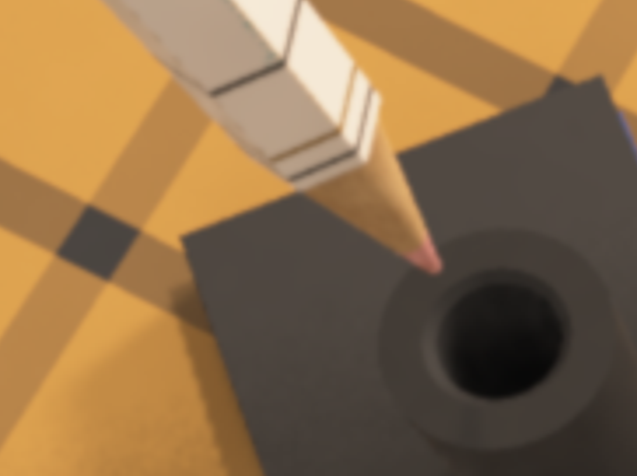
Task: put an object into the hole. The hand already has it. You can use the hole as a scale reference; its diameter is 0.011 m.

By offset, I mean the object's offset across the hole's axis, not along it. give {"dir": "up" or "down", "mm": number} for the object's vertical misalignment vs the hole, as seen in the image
{"dir": "up", "mm": 2.1}
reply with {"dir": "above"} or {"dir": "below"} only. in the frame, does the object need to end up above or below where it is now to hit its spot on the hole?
{"dir": "below"}
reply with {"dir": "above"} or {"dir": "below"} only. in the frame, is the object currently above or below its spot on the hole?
{"dir": "above"}
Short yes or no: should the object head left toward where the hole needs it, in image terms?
No
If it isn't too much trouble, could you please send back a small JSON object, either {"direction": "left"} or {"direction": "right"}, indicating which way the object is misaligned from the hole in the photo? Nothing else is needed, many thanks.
{"direction": "left"}
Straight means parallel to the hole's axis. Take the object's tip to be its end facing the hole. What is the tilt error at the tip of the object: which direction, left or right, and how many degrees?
Right, 5°
